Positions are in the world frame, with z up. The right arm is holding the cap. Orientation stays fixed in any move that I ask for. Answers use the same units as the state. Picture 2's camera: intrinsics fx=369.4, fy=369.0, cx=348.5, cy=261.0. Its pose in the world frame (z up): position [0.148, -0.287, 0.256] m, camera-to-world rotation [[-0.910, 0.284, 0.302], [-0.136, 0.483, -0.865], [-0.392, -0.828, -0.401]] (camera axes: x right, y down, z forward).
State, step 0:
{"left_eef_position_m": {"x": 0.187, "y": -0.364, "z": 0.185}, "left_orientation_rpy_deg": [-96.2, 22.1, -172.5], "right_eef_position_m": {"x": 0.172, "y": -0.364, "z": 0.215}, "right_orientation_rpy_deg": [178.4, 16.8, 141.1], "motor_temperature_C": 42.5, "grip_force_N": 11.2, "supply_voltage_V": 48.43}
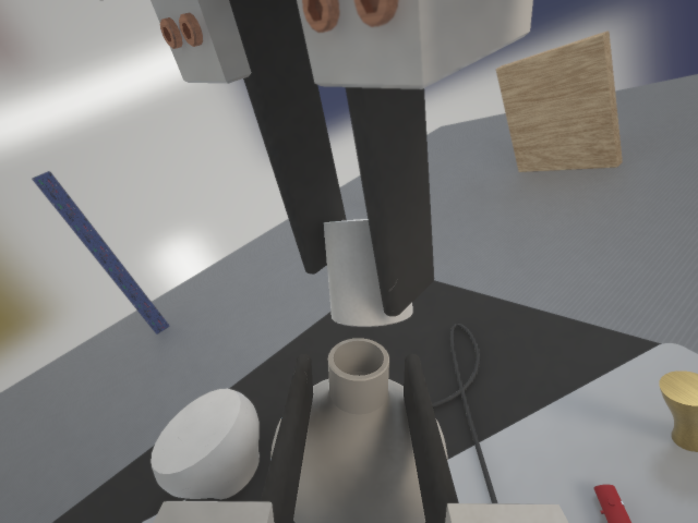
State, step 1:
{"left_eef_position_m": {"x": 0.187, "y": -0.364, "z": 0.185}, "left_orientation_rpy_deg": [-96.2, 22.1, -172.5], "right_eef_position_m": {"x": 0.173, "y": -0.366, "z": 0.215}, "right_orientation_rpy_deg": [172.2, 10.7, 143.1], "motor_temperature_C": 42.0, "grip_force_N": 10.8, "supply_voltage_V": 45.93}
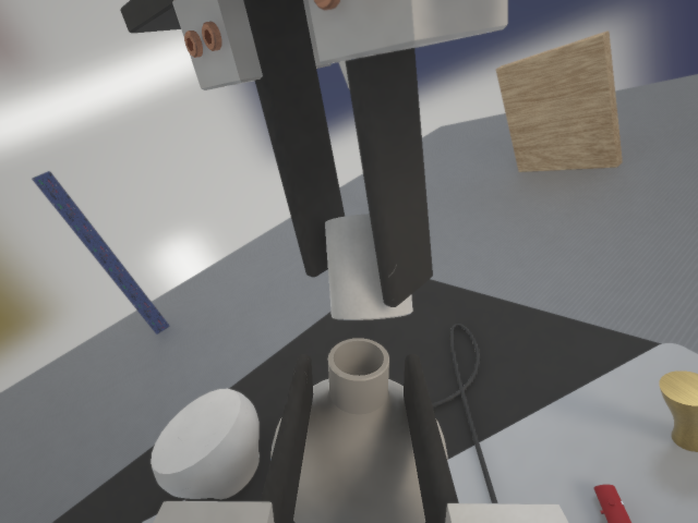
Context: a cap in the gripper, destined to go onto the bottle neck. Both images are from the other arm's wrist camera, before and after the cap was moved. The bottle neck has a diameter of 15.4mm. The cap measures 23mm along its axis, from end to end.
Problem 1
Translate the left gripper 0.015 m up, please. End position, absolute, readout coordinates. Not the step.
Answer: {"x": 0.187, "y": -0.364, "z": 0.200}

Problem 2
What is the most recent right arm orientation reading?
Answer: [172.2, 10.7, 143.1]

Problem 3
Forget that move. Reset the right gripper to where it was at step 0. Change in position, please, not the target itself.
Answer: {"x": -0.001, "y": 0.002, "z": 0.000}
